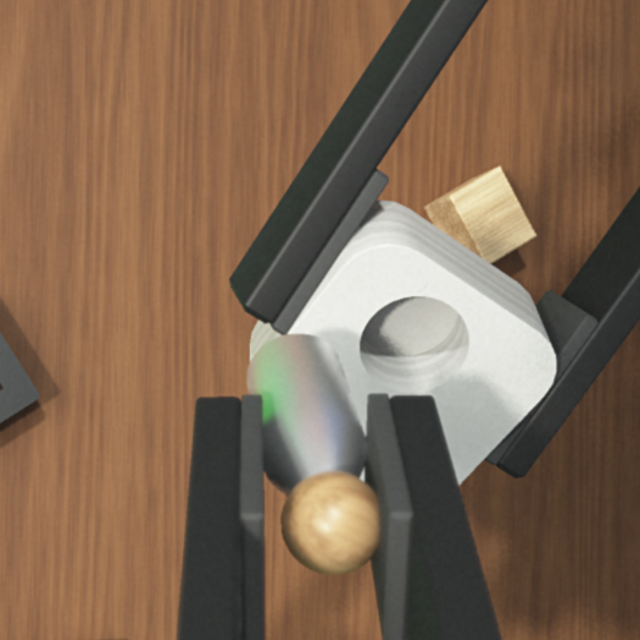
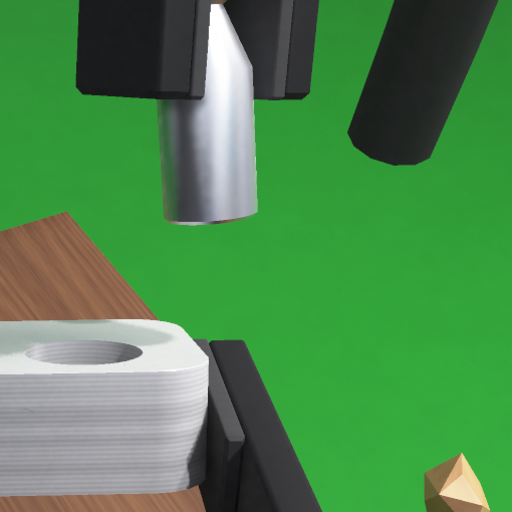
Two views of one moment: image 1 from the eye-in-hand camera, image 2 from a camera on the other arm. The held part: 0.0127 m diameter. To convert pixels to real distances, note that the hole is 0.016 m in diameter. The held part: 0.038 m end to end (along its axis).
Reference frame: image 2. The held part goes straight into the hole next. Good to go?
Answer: Not yet. Tilt the held part's rear end 4 degrees right and 4 degrees to the far side, pivoting on its leading end. Shift the held part 17 mm left and 8 mm to the near side. Then guide it straight in.
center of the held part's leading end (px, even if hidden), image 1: (293, 374)
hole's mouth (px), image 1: (414, 345)
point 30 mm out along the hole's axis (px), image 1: (441, 462)
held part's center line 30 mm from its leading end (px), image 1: (329, 509)
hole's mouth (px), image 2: (83, 351)
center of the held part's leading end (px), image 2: (210, 217)
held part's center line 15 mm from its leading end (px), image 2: (204, 105)
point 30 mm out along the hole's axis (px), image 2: (82, 123)
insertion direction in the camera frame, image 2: [0.02, 0.98, 0.22]
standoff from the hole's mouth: 17 mm
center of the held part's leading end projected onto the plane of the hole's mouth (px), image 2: (207, 340)
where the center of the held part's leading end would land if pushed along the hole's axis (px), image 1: (290, 313)

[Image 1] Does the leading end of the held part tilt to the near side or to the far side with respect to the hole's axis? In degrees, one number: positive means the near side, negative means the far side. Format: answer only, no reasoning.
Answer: 1

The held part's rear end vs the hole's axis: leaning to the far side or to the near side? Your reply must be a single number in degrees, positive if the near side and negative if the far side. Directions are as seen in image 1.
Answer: -1
